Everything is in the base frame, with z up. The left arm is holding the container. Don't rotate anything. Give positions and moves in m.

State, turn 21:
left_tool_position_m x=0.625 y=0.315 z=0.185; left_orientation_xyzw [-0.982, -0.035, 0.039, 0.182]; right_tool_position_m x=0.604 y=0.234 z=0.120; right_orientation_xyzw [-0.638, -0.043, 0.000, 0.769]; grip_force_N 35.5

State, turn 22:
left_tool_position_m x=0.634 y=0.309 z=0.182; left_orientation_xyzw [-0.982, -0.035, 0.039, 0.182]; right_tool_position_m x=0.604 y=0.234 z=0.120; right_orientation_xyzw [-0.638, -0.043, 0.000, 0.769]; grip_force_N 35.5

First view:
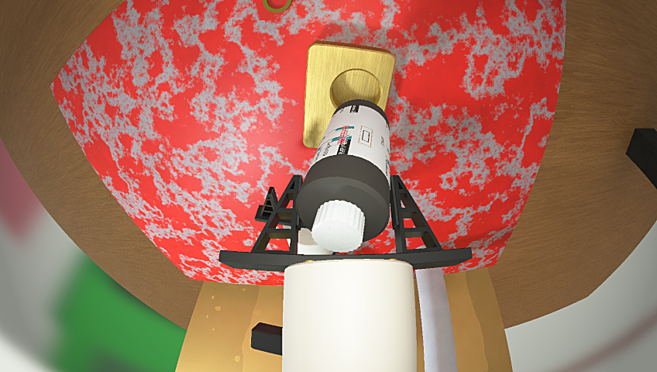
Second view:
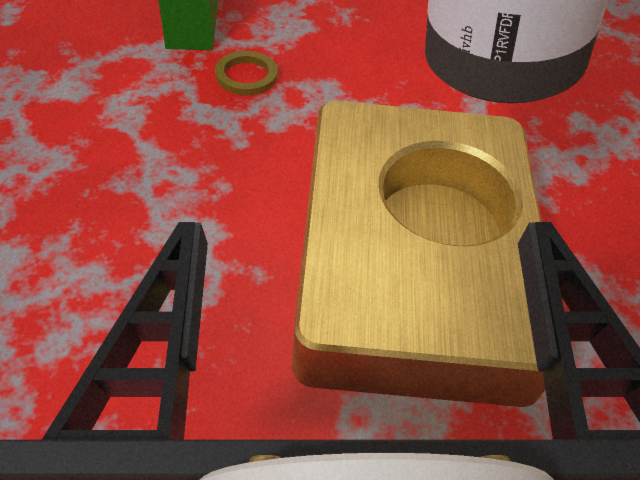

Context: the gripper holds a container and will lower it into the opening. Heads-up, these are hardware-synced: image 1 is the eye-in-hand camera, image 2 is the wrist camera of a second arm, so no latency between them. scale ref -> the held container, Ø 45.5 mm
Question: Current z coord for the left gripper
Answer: 0.182

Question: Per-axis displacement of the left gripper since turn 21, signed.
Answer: x=0.009 y=-0.006 z=-0.003

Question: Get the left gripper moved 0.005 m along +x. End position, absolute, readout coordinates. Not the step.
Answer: x=0.639 y=0.309 z=0.182
